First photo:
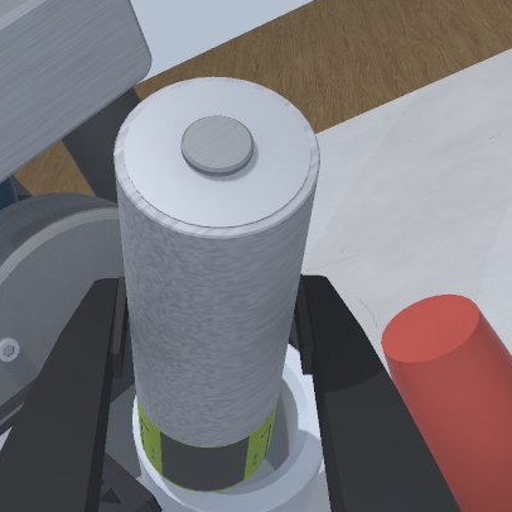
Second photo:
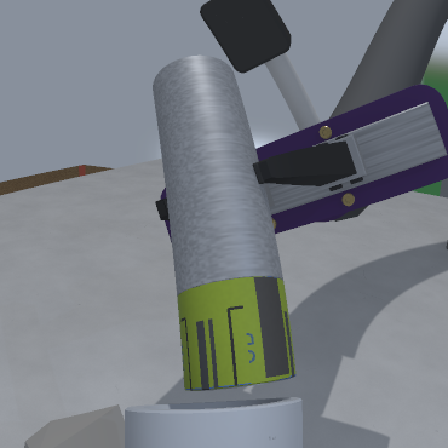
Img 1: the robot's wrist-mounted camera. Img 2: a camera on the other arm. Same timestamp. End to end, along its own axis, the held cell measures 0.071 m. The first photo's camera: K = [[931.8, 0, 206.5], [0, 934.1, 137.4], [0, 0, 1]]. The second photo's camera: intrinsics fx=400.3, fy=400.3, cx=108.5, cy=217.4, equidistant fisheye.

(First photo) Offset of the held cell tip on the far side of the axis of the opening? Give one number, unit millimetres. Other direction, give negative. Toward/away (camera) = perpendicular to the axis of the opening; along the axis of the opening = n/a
-3.3

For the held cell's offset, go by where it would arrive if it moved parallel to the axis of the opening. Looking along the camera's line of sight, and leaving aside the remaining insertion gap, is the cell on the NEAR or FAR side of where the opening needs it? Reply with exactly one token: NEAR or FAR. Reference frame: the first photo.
NEAR

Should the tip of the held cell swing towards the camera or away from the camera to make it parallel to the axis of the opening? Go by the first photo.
away

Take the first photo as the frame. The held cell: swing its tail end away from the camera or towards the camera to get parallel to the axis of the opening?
towards

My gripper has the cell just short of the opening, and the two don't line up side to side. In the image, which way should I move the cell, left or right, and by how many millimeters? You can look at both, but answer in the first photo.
Right, 4.0 mm

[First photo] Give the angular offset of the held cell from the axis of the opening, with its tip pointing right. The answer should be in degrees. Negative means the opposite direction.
-2

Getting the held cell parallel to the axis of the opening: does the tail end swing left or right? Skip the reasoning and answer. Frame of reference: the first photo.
left

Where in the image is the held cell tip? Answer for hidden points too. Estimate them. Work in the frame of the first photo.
(205, 426)

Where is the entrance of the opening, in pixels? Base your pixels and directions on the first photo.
(230, 414)

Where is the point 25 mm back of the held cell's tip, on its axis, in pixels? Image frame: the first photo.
(208, 354)

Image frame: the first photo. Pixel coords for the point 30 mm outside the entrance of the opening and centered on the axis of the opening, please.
(232, 336)

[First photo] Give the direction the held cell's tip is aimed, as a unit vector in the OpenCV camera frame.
[-0.02, 0.64, 0.77]

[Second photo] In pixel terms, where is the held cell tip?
(240, 385)

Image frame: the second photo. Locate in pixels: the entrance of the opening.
(213, 404)

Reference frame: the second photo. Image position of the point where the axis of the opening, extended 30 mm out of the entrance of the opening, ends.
(206, 251)

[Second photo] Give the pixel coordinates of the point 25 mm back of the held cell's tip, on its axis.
(226, 257)

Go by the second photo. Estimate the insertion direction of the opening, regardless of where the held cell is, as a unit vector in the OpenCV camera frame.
[-0.01, 0.91, -0.41]

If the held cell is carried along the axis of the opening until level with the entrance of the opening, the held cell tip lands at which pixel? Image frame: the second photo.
(241, 402)

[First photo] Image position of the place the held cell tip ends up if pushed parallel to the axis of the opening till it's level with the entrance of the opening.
(206, 433)
